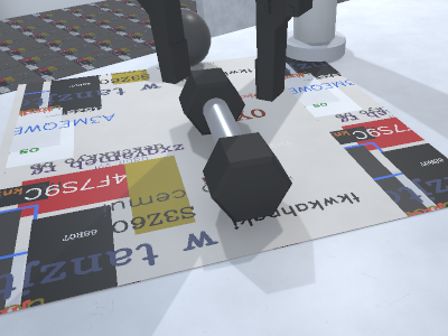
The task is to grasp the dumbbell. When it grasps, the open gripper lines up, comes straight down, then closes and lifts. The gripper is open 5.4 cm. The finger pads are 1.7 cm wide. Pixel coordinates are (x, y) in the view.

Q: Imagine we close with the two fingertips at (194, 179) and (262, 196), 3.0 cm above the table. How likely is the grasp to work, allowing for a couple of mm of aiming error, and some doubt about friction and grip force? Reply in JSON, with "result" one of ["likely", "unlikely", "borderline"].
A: {"result": "unlikely"}
